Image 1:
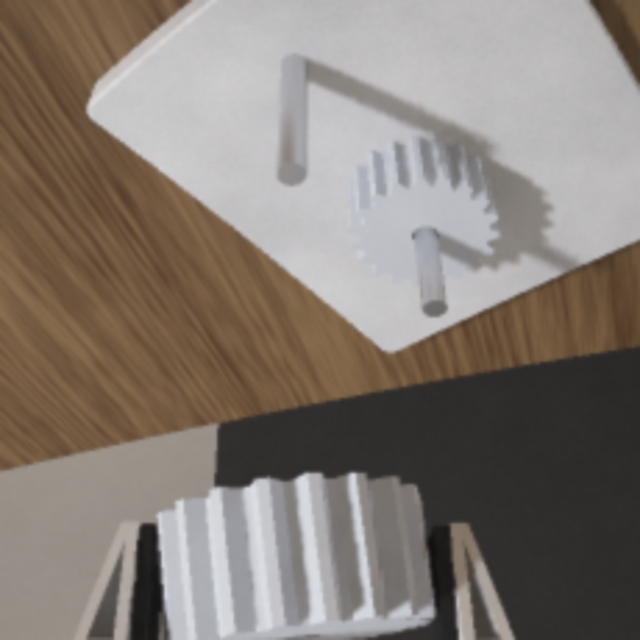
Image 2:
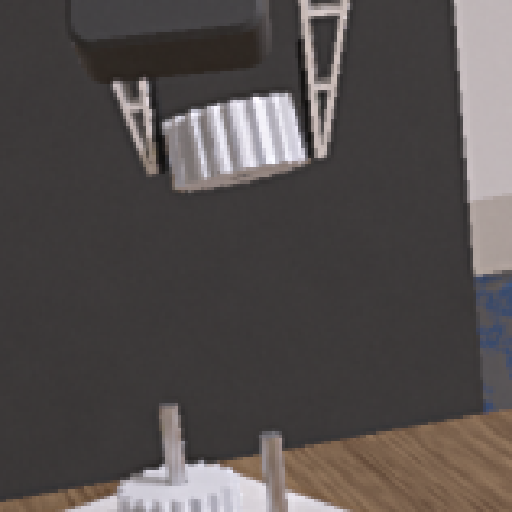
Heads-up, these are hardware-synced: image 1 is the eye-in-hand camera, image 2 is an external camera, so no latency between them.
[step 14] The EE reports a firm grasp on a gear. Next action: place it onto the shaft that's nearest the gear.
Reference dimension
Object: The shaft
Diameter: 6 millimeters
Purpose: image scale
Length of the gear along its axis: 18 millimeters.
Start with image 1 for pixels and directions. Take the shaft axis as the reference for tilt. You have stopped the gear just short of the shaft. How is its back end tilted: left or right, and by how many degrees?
Right, 7°

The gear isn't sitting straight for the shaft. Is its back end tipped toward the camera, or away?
Away
